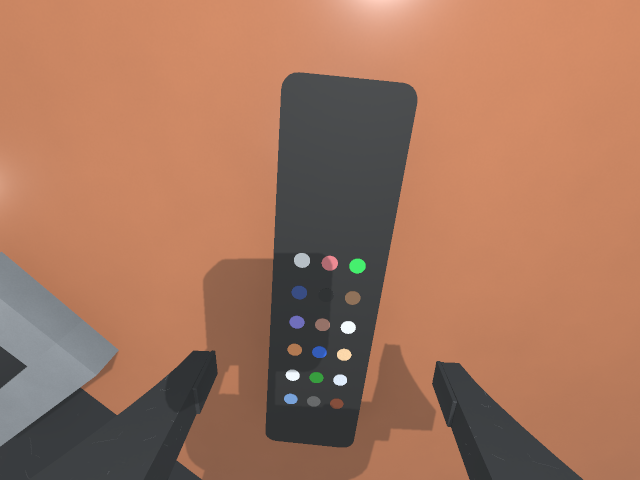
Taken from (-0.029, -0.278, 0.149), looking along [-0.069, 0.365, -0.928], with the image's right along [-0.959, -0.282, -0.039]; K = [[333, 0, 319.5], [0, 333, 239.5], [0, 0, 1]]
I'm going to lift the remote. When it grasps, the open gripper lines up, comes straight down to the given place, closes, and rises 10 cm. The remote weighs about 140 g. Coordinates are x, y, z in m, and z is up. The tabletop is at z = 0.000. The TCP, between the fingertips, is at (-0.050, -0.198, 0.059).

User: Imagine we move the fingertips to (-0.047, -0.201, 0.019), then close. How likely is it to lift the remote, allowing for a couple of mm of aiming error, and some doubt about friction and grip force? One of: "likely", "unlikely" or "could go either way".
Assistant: could go either way
